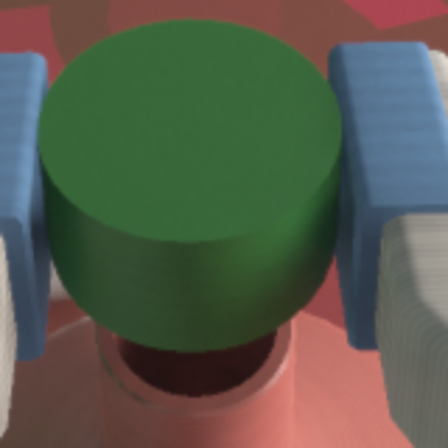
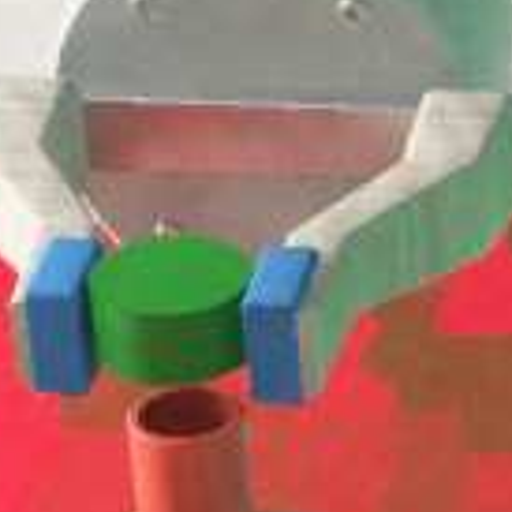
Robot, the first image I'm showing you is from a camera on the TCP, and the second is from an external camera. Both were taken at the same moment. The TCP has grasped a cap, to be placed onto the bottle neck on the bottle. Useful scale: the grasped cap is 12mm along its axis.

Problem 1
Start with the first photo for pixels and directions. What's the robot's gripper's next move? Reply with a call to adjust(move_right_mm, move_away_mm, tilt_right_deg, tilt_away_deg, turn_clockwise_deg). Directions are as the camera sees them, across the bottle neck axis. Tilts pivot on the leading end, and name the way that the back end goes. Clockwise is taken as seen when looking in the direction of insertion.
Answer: adjust(0.0, -0.4, 0, 0, 0)
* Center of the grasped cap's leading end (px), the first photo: [192, 226]
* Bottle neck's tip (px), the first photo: [194, 321]
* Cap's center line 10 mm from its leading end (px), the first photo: [189, 140]
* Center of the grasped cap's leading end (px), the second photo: [178, 346]
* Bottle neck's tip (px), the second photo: [186, 413]
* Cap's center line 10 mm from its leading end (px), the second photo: [172, 288]
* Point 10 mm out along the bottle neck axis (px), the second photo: [180, 356]
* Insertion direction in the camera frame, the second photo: [0.00, 0.82, 0.57]
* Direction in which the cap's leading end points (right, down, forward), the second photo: [0.00, 0.82, 0.58]
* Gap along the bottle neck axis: 11.8 mm
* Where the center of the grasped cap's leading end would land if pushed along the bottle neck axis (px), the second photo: [186, 414]
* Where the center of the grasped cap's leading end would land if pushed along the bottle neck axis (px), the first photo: [194, 317]
